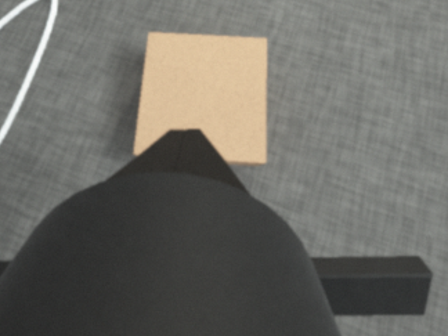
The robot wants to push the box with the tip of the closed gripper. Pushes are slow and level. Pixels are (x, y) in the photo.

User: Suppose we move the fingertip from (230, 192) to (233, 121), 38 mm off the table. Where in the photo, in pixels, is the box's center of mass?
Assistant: (203, 100)

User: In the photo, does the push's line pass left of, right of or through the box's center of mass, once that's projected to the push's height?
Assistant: Right of it

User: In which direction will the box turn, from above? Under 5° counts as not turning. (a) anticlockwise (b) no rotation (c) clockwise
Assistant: a
